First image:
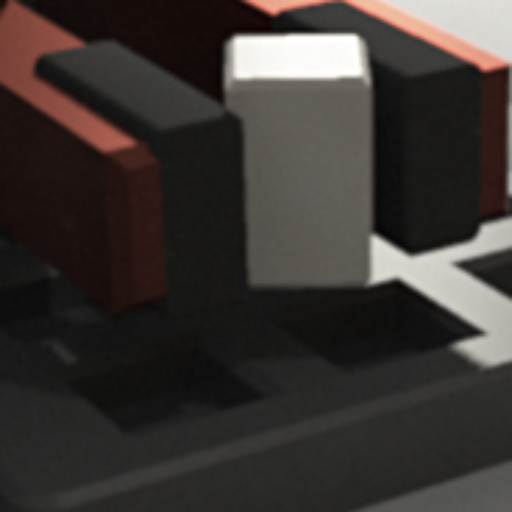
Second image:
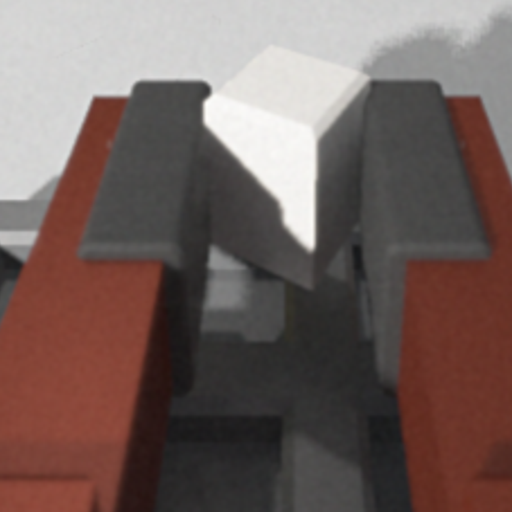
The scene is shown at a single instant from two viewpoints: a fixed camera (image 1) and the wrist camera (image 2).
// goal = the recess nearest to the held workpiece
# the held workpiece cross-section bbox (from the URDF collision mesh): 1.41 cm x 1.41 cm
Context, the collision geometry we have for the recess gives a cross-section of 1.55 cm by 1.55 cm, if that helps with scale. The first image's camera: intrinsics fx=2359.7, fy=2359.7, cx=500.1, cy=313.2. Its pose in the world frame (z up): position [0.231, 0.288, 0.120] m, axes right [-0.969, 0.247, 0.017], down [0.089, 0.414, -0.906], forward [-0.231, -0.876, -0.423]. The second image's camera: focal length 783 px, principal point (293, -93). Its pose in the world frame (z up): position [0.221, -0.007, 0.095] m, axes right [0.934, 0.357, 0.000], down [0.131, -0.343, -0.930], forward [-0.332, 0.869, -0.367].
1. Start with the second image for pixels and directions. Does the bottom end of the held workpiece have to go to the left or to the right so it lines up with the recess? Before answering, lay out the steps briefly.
Lower end at (290, 233), recess at (225, 282)
Gap along the axis ≈ 9.0 mm
Pushed straight in, it lands at (290, 286)
Its miss has a component of 64.3 px to the right
Scale that way ≈ 7.62 px/mm
Offset = 64.3 / 7.62 = 8.4 mm
So: Left
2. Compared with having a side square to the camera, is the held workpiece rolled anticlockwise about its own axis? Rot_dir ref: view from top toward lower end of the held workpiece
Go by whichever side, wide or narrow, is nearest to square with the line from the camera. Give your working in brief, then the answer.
Across its lower end, its midline runs from (249, 216) to (333, 252)
Square to the camera, that would run from (241, 233) to (338, 233)
So it's rolled about 30° clockwise
So: No
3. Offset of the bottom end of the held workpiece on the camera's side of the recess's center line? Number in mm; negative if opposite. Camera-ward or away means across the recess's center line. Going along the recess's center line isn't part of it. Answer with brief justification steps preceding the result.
The second image: lower end at (290, 233), recess at (225, 282)
The first image: lower end at (300, 263), recess at (373, 323)
Let g be the gap along the axis, d the offset away from the second image's camera, and s the offset to the right in the second image
s ≈ 8.4 mm
In the second image it looks 5.0 mm out along the axis: 0.68 g + 0.73 d - 0.04 s = 5.0
In the first image it looks 6.4 mm out along the axis: 0.9 g - 0.35 d - 0.25 s = 6.4
Solving: g = 9.0 mm, d = -1.1 mm
So: 1.1
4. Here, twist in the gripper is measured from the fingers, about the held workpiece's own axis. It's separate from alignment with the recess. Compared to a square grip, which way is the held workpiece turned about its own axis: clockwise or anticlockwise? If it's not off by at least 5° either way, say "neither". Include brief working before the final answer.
Across its lower end, its midline runs from (249, 216) to (333, 252)
Square in the fingers, that would run from (241, 233) to (338, 233)
So it's rolled about 30° clockwise
So: Clockwise
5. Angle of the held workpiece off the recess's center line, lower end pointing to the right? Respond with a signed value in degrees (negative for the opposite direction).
0
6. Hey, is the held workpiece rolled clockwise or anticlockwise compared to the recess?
Clockwise
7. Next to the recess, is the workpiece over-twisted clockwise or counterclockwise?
clockwise
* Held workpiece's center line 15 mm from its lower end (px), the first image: (298, 127)
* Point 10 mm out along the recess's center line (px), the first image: (372, 238)
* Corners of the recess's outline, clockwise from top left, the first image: (274, 314), (394, 282), (473, 332), (350, 368)
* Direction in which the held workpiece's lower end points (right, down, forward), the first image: [-0.02, 0.91, 0.42]
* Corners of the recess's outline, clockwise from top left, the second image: (175, 238), (284, 238), (283, 333), (157, 333)
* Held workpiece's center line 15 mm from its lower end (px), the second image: (289, 136)
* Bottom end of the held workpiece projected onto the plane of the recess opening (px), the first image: (302, 340)
